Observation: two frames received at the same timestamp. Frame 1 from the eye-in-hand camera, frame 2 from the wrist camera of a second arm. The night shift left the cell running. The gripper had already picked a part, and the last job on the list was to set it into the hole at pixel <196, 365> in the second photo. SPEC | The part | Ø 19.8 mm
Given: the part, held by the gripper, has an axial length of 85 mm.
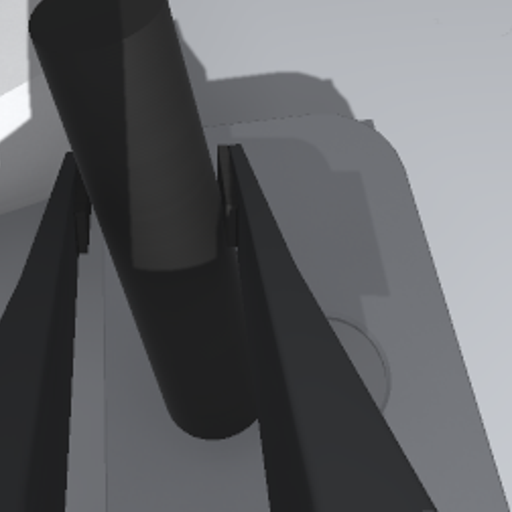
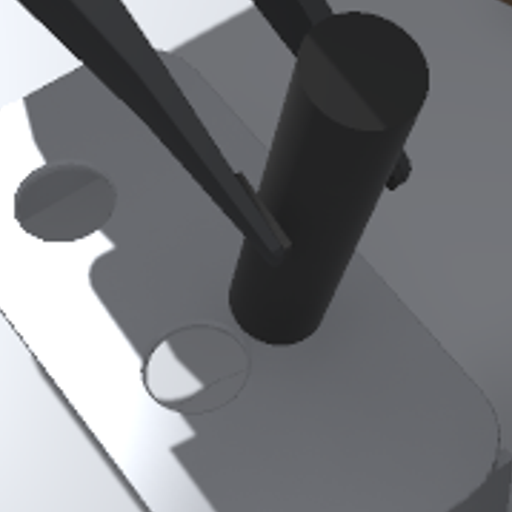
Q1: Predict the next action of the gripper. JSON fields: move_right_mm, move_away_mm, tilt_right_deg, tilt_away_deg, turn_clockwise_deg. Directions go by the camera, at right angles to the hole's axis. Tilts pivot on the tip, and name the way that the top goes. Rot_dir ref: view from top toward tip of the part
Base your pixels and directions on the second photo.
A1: {"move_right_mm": -18.8, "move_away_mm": -9.4, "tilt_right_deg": -12, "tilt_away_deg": 12, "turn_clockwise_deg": 0}
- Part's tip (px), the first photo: [216, 385]
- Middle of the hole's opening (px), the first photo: [329, 371]
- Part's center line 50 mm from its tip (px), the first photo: [154, 188]
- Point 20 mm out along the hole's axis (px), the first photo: [331, 328]
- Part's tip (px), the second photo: [277, 300]
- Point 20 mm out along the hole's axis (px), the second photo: [180, 312]
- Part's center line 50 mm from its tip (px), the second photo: [321, 183]
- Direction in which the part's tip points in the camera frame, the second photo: [-0.23, 0.27, 0.93]
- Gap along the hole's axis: 3.0 mm
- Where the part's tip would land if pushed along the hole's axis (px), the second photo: [278, 308]
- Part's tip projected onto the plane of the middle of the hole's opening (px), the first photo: [218, 391]
